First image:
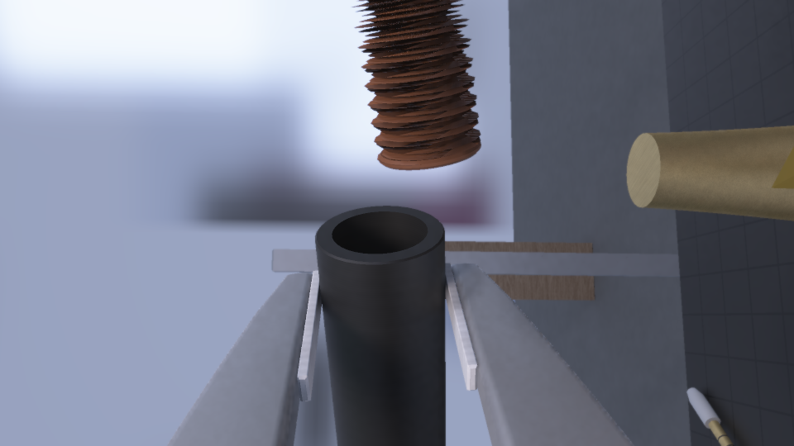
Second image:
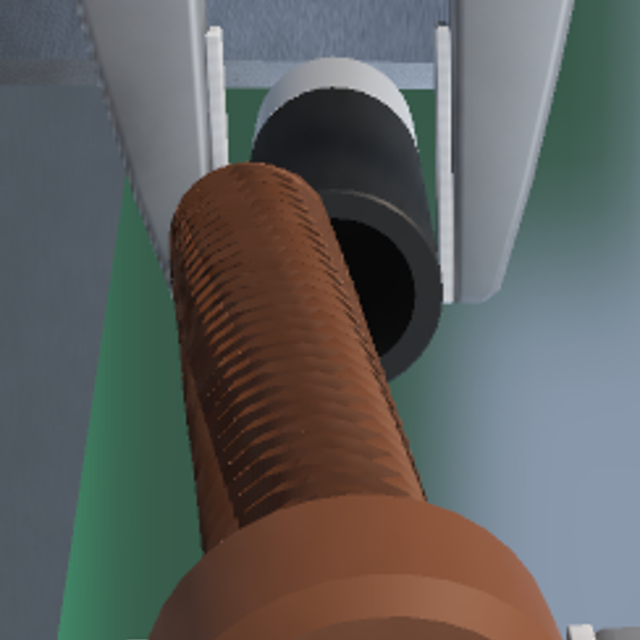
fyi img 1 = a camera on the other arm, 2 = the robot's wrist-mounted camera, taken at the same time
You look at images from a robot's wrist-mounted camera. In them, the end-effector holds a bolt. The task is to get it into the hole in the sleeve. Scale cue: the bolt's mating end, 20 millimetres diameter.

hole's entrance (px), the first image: [379, 231]
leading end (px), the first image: [429, 154]
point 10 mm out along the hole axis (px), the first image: [377, 189]
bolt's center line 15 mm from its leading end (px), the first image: [418, 73]
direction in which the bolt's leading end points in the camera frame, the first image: [0.15, 0.92, 0.36]
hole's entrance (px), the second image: [336, 295]
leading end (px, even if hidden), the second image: [249, 237]
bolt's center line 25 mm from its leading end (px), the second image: [266, 312]
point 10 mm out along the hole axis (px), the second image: [336, 318]
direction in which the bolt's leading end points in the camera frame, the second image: [-0.16, -0.44, 0.89]
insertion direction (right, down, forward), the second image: [-0.04, -0.38, 0.92]
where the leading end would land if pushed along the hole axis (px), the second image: [255, 192]
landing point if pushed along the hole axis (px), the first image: [431, 259]
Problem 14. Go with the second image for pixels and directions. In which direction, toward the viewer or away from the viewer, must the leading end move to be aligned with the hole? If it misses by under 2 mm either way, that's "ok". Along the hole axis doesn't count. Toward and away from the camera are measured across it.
away
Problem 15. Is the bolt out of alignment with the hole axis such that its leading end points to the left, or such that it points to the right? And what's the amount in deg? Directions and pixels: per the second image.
left, 7 degrees
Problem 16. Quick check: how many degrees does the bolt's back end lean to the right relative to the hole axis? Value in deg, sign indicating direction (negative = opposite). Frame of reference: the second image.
7
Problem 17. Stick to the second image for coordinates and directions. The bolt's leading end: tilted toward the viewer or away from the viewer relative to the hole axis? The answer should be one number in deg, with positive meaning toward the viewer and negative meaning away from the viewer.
3
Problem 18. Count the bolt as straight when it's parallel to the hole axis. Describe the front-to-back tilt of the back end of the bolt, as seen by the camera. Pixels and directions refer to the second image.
Leaning away from the camera
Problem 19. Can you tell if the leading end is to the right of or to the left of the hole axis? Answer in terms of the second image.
left
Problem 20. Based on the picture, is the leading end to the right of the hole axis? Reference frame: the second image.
no
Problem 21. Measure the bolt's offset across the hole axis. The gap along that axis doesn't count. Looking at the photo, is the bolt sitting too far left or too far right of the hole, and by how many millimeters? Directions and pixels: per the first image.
Too far right, 10.7 mm
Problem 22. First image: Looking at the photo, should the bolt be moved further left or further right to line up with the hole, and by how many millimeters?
Further left, 10.7 mm
